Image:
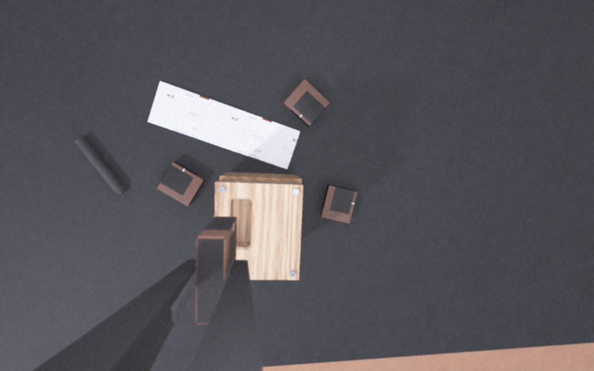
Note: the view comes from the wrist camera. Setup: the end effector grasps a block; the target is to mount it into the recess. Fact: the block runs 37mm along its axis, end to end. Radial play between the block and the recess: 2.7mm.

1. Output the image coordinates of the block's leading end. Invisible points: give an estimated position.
(225, 249)
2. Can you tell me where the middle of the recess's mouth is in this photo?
(240, 223)
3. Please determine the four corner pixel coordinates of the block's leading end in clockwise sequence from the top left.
(216, 217), (235, 217), (234, 281), (215, 281)
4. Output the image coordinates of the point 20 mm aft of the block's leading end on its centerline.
(218, 264)
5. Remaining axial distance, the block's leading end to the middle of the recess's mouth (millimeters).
Hard to tell from nearly end-on: roughly 71 to 96 mm. A look from the side would help.
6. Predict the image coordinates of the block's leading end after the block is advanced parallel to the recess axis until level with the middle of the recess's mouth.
(242, 215)
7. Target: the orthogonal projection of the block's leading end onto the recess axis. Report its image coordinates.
(223, 262)
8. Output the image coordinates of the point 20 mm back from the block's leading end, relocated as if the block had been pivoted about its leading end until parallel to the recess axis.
(218, 264)
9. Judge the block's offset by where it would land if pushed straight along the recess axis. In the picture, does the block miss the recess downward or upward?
It misses upward in the picture.
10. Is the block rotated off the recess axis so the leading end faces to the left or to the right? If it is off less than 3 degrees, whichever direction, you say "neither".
neither
